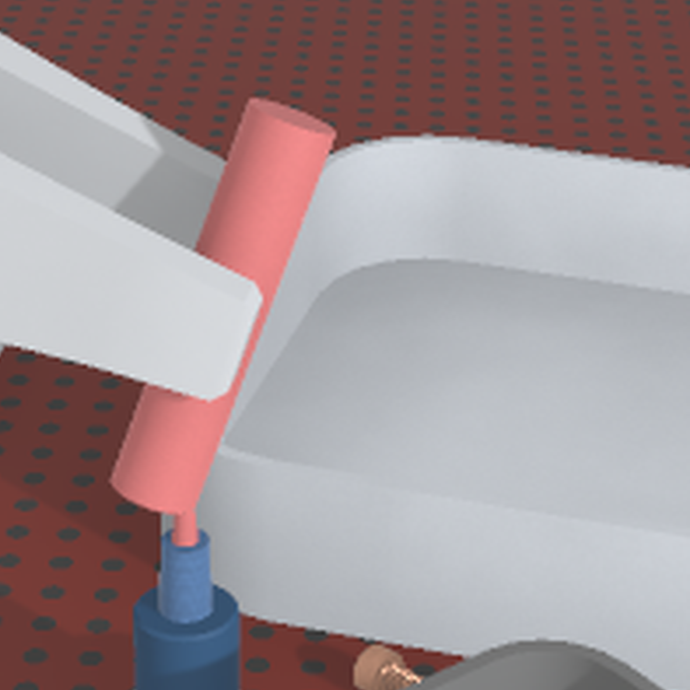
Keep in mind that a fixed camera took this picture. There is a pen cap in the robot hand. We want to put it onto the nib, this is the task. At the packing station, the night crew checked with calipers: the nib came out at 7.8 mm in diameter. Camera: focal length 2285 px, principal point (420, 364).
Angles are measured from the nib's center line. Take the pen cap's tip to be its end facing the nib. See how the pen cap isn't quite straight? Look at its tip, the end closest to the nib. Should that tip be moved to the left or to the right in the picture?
Right
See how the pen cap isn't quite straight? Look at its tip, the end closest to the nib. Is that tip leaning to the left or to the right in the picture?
Left
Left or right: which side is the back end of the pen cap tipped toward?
Right
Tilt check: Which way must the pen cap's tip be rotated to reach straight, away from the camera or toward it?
The tip must be rotated 11° away from the camera.
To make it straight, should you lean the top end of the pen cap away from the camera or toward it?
toward
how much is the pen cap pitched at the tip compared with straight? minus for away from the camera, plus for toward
+11°
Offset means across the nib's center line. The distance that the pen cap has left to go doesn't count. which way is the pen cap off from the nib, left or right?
left
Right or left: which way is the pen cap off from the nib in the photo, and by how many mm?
Left, 5 mm
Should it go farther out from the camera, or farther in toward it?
Farther out from the camera, 4 mm.
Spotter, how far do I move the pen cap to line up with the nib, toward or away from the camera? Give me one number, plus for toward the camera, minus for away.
-4 mm
